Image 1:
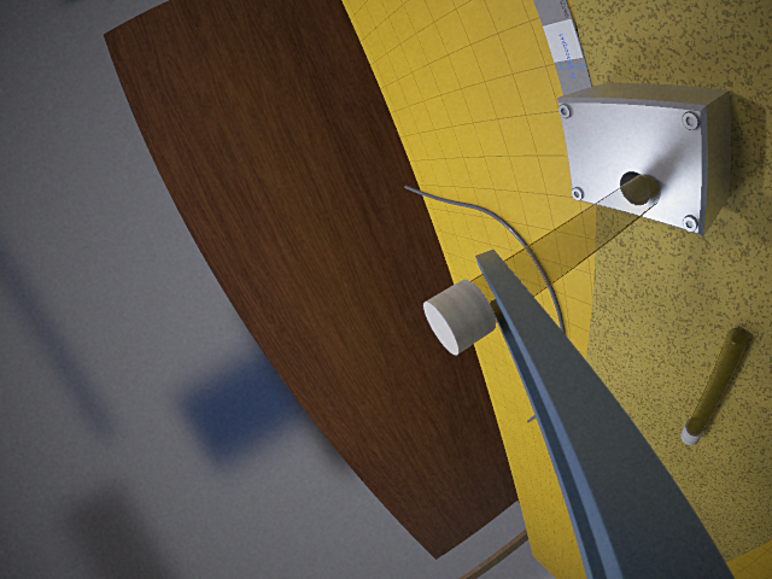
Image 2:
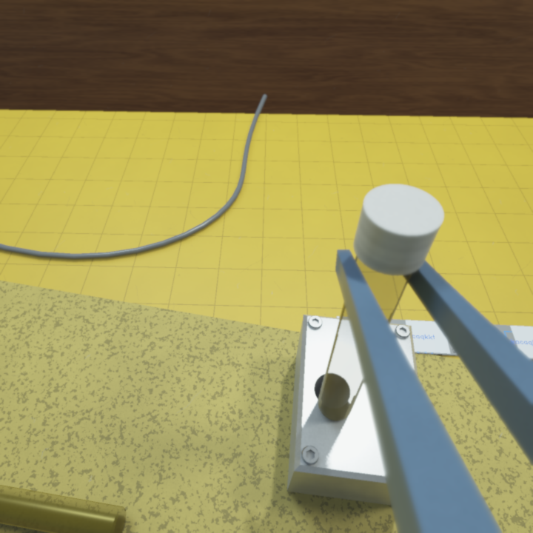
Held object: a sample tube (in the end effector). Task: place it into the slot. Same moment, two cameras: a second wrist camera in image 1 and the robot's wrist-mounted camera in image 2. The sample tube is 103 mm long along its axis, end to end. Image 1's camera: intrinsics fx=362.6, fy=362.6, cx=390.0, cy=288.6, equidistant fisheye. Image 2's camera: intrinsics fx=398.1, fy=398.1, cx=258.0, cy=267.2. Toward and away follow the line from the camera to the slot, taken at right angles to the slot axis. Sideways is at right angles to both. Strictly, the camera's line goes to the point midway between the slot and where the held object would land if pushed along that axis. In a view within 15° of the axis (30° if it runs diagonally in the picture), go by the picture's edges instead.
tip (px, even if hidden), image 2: [334, 404]
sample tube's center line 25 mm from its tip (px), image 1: [615, 212]
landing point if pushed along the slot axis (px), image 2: [334, 405]
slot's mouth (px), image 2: [332, 390]
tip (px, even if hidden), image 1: [647, 189]

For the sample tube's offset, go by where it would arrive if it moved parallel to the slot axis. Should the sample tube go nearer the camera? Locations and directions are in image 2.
No

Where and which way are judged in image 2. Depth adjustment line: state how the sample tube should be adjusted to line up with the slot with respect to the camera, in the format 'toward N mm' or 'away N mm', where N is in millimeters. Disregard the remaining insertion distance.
away 5.4 mm

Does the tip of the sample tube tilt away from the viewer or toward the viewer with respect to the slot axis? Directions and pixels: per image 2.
toward

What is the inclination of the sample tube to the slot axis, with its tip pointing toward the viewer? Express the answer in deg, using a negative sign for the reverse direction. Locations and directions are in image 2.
3
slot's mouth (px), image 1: [634, 188]
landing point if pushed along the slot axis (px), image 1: [647, 189]
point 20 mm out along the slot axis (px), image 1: [612, 206]

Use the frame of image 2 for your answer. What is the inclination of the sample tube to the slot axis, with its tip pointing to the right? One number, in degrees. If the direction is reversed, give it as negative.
2

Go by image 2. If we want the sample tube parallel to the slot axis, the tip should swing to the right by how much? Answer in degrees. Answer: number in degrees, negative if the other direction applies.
-2
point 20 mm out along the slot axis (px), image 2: [339, 370]

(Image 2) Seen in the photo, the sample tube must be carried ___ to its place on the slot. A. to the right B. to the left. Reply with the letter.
B
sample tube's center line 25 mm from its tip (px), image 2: [344, 376]

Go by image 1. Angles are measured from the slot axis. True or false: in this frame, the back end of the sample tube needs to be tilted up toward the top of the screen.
False
